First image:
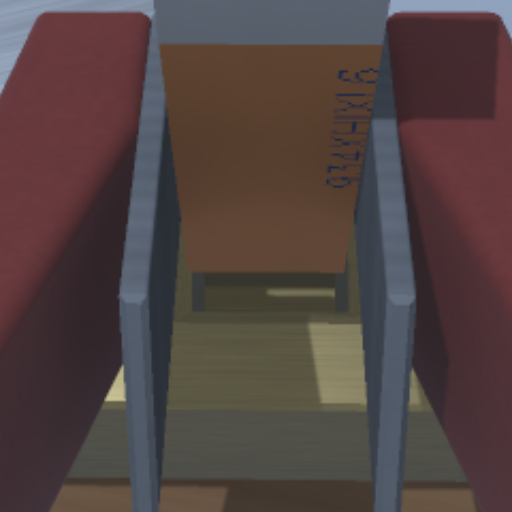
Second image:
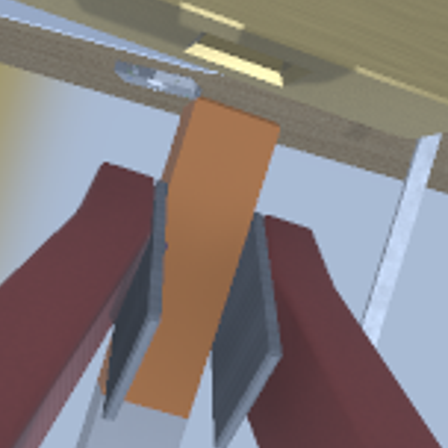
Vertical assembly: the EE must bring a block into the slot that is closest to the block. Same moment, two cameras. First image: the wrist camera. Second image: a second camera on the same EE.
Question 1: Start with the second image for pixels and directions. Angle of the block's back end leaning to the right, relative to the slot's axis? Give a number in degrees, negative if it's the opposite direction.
0
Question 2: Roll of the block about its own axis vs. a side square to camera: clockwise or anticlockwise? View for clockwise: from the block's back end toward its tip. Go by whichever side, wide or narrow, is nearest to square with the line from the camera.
Clockwise
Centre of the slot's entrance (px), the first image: (270,246)
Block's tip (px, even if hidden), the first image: (265,216)
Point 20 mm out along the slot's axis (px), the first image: (271,177)
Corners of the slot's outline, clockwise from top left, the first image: (193,187), (347,187), (349,307), (190,306)
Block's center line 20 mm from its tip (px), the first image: (267,140)
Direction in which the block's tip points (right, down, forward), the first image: [0.02, 0.38, 0.93]
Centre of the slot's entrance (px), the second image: (245,60)
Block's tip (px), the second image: (232,112)
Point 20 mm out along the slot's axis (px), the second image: (210,172)
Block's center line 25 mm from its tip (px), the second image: (188,251)
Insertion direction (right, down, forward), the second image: [0.30, -0.96, 0.00]
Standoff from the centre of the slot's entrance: 9 mm
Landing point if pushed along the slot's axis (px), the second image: (247,61)
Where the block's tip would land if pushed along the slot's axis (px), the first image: (265,246)
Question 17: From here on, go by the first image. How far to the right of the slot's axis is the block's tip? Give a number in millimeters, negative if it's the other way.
0
